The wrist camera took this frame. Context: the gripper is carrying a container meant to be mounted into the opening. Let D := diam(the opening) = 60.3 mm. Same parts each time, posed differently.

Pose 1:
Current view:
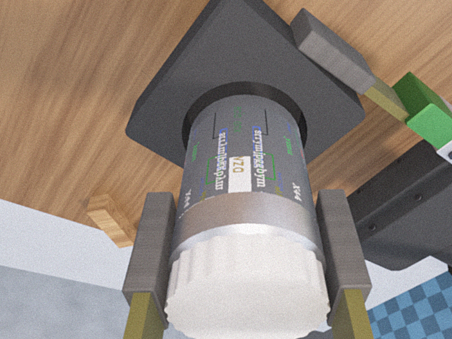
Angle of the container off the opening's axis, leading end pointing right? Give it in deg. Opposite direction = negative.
0
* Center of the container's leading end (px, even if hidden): [244, 141]

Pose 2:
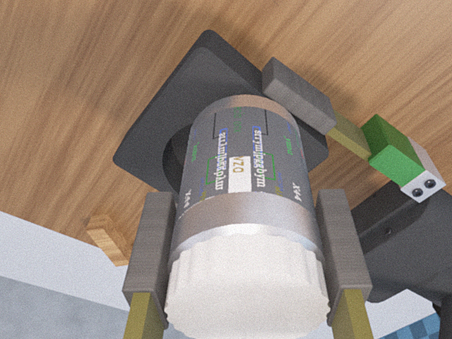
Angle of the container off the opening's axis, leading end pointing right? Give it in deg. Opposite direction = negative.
-4
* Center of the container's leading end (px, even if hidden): [244, 141]

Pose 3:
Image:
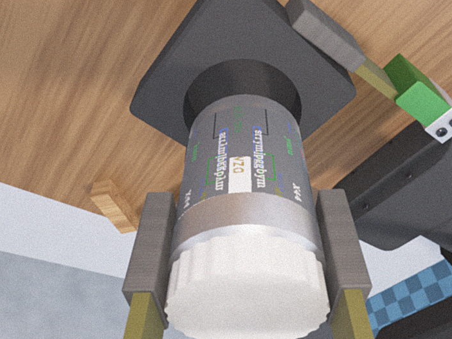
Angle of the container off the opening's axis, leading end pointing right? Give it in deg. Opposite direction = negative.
0
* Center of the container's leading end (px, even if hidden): [245, 140]

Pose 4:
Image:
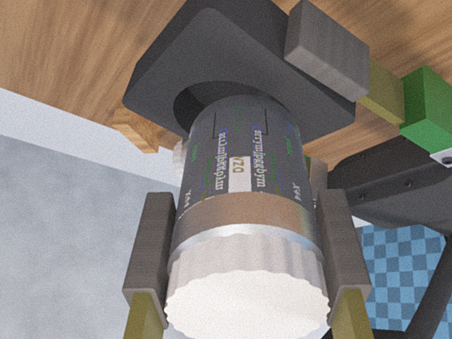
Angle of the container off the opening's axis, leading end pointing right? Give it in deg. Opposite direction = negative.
-7
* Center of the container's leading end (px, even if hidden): [244, 141]

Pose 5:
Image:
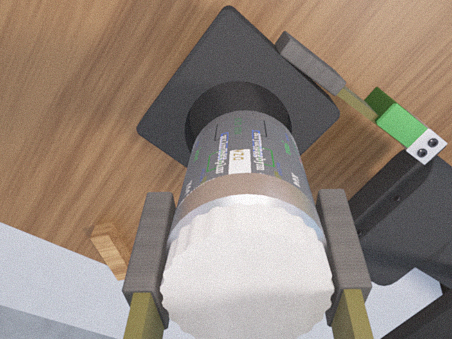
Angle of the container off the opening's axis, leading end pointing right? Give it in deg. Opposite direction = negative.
0
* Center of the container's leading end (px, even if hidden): [245, 159]

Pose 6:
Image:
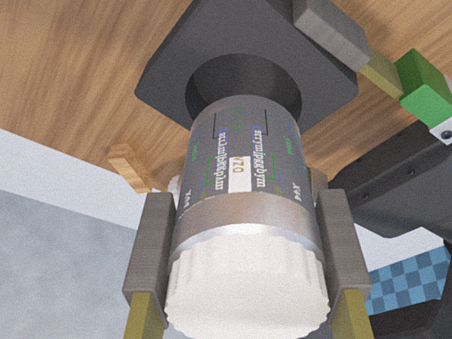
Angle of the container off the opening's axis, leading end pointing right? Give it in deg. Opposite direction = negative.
-5
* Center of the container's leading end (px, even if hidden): [244, 141]

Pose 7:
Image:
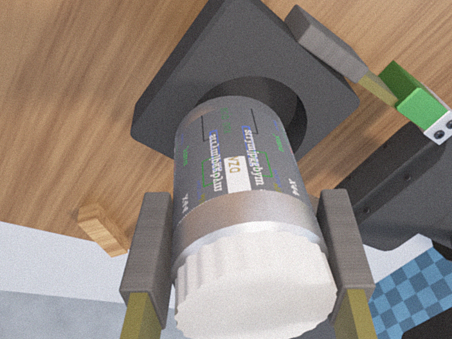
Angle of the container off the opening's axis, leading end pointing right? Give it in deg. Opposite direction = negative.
0
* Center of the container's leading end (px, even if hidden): [230, 142]
